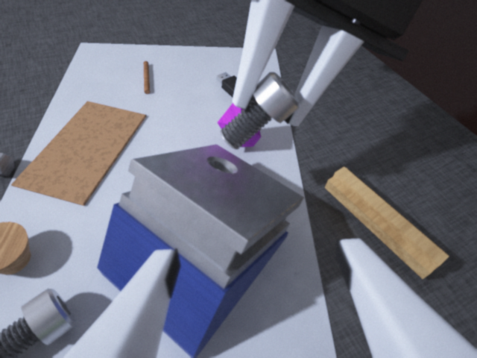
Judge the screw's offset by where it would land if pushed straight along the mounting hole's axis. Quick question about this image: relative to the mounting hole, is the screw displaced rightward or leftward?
It's displaced leftward.
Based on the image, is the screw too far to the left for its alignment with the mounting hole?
Yes
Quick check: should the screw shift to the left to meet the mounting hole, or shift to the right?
It should shift to the right.
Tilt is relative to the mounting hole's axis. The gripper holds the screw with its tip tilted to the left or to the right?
The tip is tilted to the left.
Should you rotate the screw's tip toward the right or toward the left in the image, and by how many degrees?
Toward the right, 24.6°
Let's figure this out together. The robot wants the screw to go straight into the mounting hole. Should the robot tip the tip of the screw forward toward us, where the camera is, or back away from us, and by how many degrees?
Forward toward us, 4.3 degrees.
